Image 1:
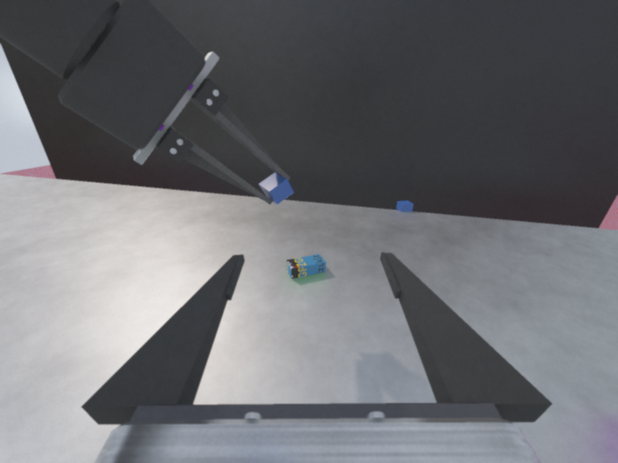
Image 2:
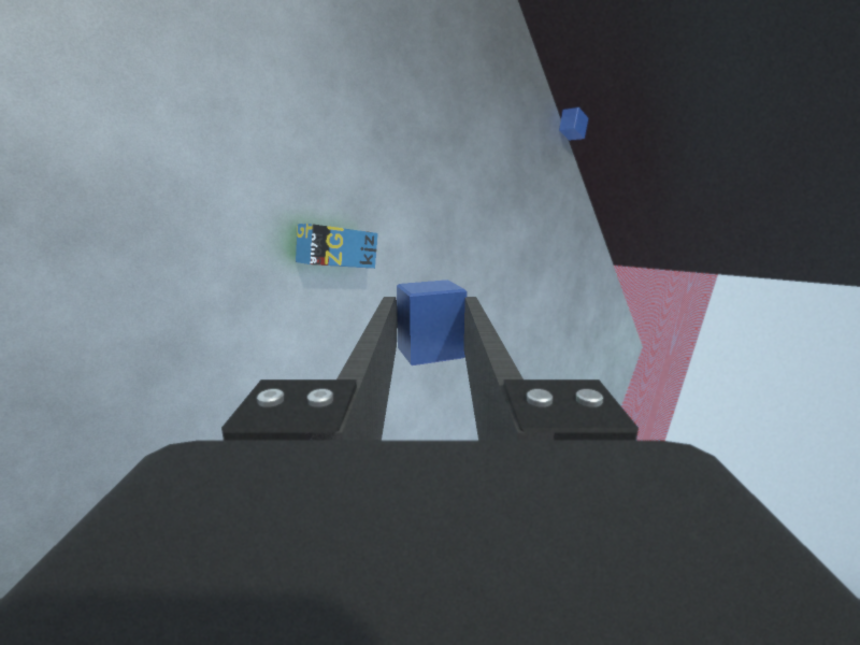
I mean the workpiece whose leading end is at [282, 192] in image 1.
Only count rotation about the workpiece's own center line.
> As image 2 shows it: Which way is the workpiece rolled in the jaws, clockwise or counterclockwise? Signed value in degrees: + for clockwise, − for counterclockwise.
-20
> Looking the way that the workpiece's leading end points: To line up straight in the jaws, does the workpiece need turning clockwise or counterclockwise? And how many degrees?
Clockwise, 20 degrees
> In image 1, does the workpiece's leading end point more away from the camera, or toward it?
Toward
